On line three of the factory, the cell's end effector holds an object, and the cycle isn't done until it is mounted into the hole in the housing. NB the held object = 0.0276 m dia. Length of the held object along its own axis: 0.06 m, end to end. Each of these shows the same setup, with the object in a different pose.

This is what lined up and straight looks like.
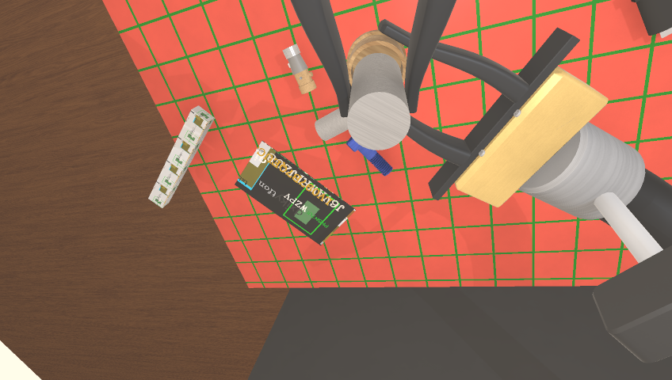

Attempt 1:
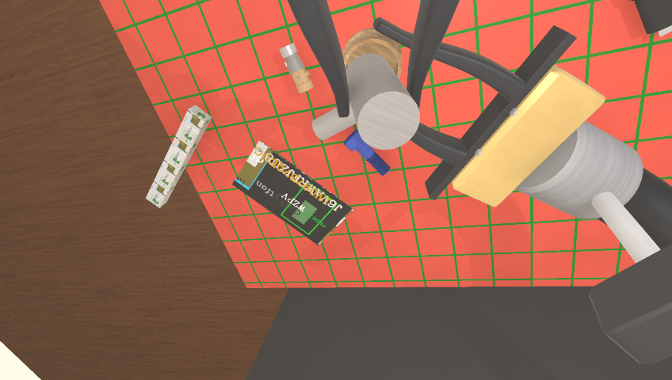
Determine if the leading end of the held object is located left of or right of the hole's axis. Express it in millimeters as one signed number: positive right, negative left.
-1.9

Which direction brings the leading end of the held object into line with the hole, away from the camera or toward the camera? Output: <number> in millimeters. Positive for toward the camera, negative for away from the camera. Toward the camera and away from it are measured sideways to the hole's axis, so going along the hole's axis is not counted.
1.7

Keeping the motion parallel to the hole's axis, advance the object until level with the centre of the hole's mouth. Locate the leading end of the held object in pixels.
(368, 73)

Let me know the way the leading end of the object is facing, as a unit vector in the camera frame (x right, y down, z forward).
[-0.07, -0.58, 0.81]

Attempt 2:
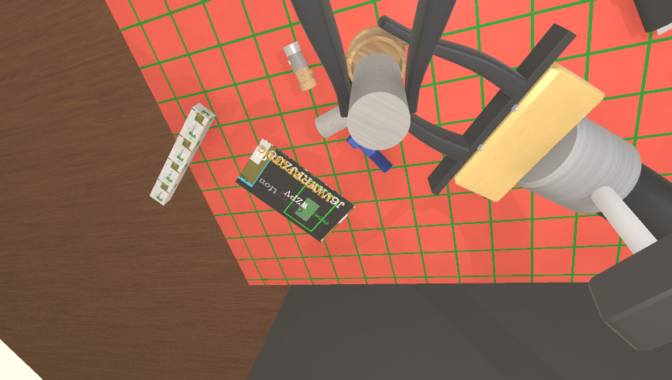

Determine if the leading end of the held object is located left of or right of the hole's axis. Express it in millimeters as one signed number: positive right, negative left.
0.1

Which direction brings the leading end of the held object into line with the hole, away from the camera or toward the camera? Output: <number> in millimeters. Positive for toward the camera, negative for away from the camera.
1.4

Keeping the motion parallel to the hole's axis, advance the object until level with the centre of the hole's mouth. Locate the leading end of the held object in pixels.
(376, 69)

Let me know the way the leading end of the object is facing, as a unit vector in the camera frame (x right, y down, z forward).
[0.08, -0.58, 0.81]

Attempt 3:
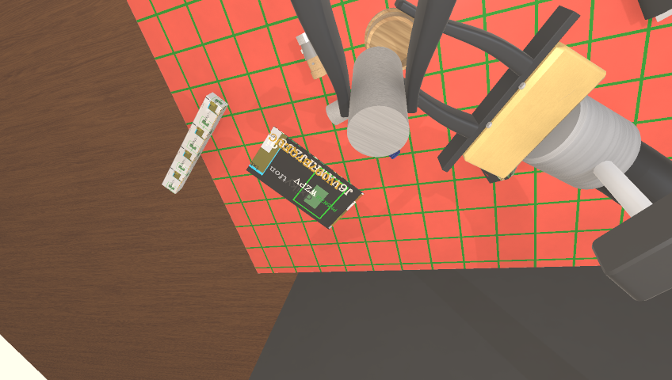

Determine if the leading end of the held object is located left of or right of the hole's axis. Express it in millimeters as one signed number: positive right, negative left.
-10.6

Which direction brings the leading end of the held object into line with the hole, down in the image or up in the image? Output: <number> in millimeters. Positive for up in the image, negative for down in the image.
3.7

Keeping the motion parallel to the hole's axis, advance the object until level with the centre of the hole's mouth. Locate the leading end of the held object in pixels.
(376, 51)

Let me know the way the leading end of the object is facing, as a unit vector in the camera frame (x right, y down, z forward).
[0.08, -0.70, 0.71]

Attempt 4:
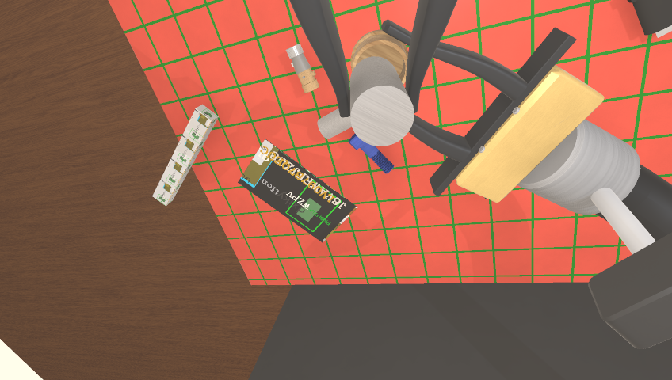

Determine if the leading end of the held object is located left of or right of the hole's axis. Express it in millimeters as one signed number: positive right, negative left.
-3.9

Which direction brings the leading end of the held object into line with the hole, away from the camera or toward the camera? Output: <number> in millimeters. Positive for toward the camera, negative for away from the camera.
0.3

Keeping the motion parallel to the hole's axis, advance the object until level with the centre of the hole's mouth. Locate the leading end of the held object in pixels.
(373, 71)

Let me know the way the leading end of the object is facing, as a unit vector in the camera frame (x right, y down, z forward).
[0.03, -0.52, 0.85]

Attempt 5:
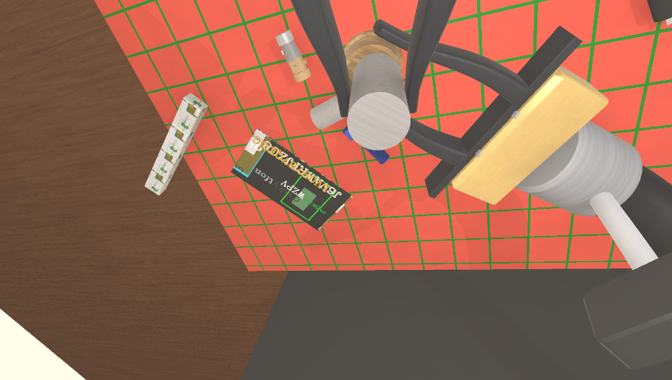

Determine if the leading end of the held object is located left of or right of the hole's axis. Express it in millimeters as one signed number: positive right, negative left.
2.8

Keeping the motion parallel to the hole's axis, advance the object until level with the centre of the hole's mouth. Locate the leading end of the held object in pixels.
(376, 76)

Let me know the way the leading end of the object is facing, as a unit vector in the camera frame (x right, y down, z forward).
[0.08, -0.58, 0.81]

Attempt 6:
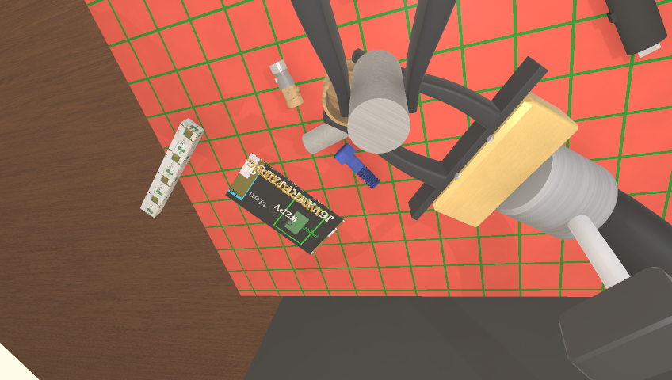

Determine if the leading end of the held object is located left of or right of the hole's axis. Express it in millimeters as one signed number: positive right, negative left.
14.8

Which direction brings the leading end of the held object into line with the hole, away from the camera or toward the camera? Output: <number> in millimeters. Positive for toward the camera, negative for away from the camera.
-17.7

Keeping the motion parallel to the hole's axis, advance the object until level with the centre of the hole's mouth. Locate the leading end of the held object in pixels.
(376, 72)

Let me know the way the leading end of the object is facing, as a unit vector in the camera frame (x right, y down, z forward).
[0.08, -0.64, 0.76]

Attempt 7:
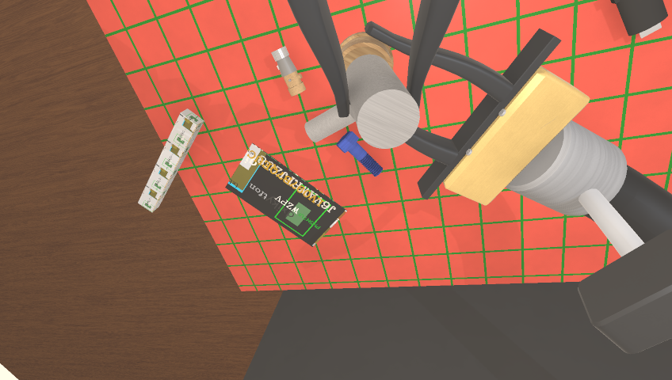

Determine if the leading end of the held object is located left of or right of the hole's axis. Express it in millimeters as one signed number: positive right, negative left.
2.4

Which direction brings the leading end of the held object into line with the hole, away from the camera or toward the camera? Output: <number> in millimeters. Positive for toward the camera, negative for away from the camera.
-0.2

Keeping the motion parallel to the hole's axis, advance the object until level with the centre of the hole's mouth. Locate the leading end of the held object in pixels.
(367, 72)

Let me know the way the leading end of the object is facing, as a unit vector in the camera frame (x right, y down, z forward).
[-0.07, -0.56, 0.82]
